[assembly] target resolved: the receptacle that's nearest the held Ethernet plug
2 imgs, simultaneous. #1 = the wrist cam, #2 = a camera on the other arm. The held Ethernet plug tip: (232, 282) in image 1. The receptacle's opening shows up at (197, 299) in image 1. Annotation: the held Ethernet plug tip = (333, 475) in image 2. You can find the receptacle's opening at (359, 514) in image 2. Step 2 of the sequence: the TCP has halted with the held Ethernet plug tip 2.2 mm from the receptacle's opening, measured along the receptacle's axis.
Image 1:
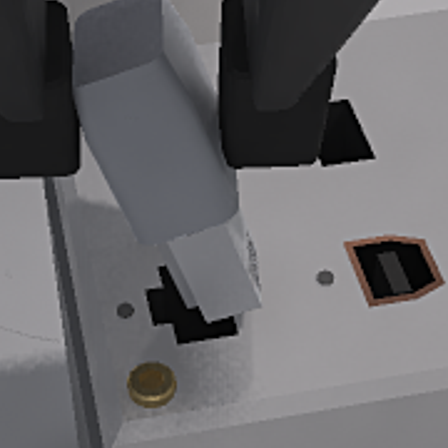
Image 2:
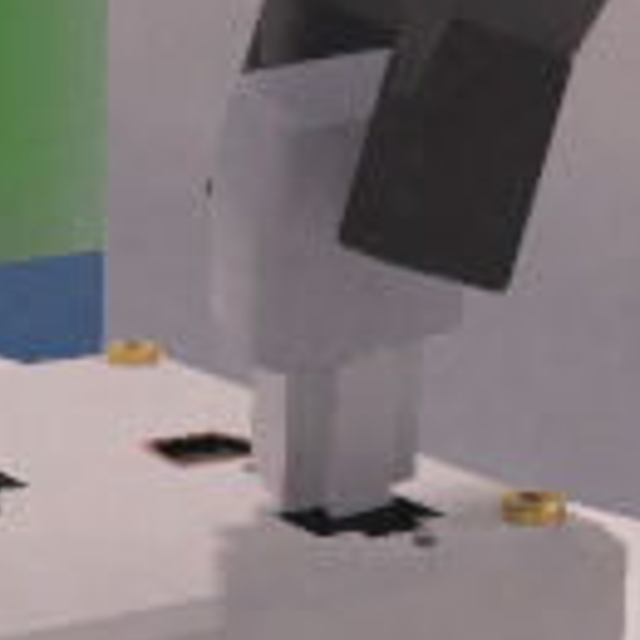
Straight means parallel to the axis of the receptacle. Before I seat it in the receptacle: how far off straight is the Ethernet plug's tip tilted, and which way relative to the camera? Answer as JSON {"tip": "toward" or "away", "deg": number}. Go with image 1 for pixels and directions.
{"tip": "toward", "deg": 7}

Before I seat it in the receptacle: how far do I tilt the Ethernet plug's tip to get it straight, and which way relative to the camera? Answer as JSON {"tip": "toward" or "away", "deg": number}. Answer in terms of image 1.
{"tip": "away", "deg": 7}
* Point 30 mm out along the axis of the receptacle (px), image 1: (195, 106)
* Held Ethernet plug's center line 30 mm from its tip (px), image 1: (136, 77)
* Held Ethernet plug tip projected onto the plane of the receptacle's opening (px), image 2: (332, 502)

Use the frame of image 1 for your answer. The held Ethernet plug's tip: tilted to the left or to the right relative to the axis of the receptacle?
Right

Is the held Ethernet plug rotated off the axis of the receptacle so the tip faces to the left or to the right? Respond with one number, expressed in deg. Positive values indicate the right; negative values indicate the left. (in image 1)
20
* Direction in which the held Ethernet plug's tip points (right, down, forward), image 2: [-0.06, 0.89, 0.45]

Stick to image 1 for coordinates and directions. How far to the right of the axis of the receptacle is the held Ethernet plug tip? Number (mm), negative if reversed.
4.1

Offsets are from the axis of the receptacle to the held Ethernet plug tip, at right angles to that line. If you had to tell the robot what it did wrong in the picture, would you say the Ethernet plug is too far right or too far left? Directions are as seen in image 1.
I'd say it's too far right.
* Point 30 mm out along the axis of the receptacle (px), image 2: (369, 141)

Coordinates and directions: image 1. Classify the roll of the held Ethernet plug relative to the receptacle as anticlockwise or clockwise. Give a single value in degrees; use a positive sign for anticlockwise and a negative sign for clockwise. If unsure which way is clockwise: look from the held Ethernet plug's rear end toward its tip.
-9

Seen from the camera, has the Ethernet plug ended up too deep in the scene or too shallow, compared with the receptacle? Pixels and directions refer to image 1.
Too deep

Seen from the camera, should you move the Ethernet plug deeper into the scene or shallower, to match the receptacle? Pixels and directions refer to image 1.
Shallower
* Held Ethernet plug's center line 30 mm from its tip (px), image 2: (345, 149)
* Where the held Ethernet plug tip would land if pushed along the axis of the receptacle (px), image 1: (232, 295)
